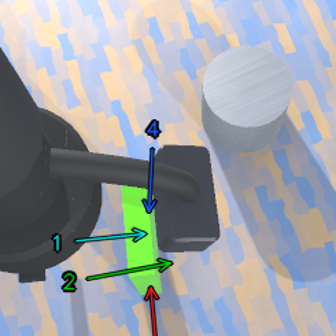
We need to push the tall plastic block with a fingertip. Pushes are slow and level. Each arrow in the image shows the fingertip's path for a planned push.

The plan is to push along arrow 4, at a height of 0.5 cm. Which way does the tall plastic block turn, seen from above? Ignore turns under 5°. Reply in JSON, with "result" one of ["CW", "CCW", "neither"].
{"result": "neither"}
